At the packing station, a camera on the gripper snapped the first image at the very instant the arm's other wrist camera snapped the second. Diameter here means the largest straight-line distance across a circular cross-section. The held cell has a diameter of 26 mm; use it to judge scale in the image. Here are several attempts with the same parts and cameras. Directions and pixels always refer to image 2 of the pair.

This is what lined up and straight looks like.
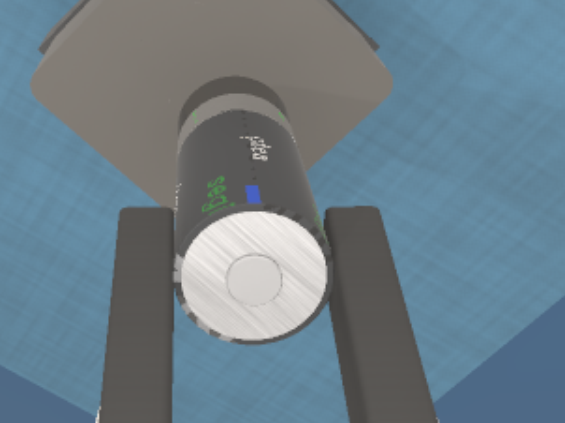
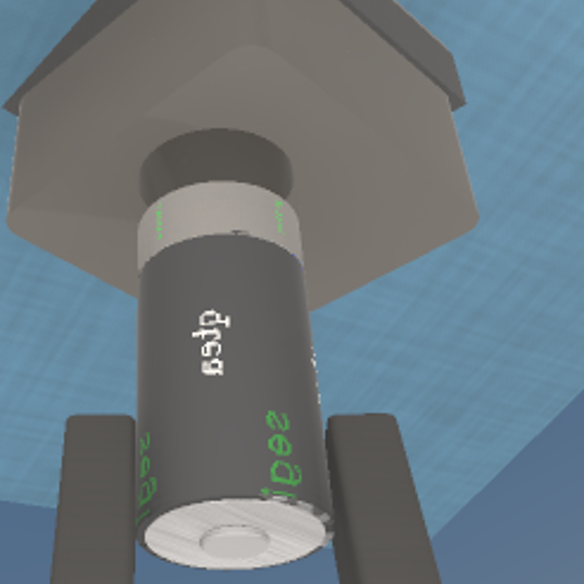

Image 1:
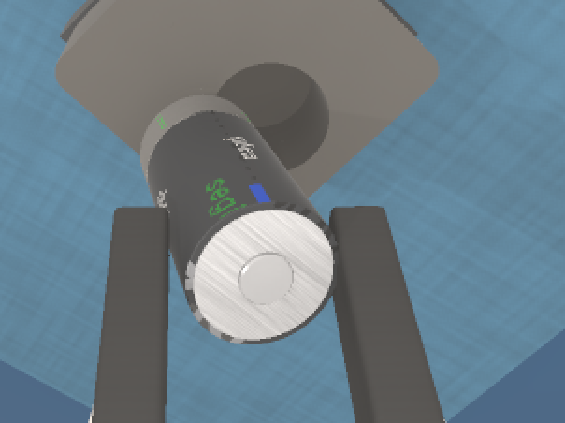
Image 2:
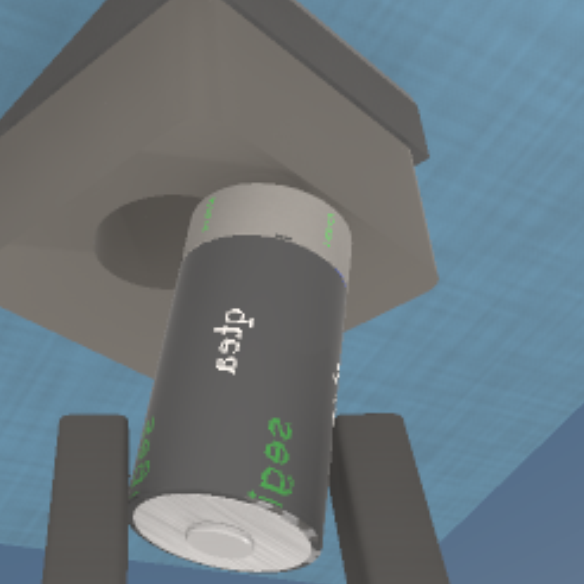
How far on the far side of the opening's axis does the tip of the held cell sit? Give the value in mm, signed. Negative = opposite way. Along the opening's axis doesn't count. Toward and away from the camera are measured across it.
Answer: -4.9
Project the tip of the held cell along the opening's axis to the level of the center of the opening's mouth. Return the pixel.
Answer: (269, 222)

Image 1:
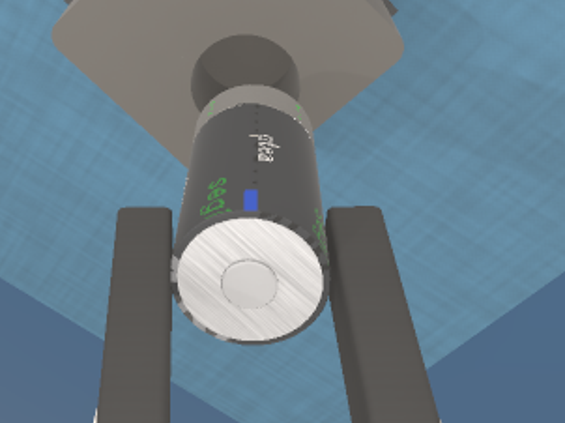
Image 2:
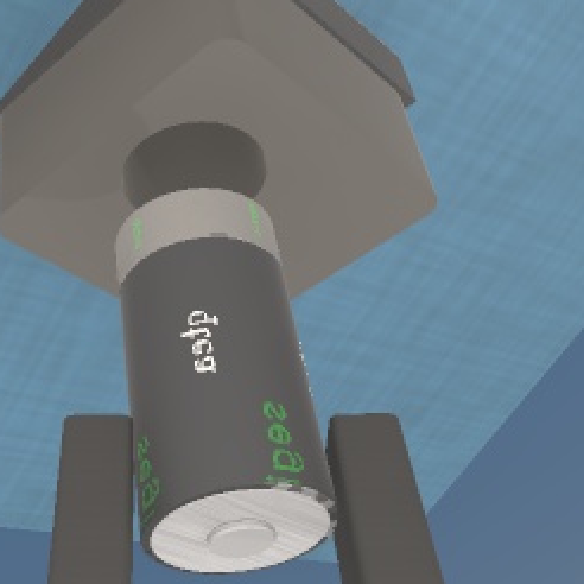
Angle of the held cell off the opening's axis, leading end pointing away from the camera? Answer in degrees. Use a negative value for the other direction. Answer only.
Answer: 0
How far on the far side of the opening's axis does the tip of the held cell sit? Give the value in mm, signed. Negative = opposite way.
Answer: -4.5
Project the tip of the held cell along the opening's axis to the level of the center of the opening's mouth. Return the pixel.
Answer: (182, 159)
